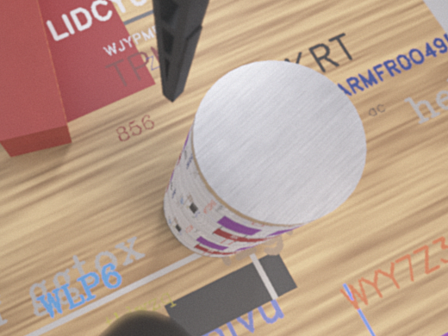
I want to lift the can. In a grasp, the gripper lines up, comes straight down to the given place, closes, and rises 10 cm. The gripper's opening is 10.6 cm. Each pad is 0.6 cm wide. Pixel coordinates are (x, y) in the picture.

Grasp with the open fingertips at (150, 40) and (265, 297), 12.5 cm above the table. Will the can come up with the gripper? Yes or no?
No
